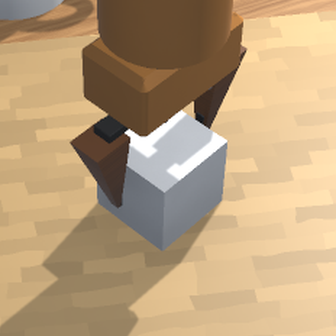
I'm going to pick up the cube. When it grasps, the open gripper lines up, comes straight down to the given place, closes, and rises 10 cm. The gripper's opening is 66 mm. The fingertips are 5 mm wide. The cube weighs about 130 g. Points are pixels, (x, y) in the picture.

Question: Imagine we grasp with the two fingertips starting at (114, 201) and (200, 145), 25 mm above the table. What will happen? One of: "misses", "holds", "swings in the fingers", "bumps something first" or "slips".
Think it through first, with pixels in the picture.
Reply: Way in: clear.
The fingers overlap it by 27 mm from their tips.
Width at the pads: 52 mm
Once gripped, the pads press on it about 5° from head-on.
Weight: about 130 g
Center of mass: (160, 172), 3 mm horizontally from the middle of where it's gripped
The pads can hold that.
Answer: holds
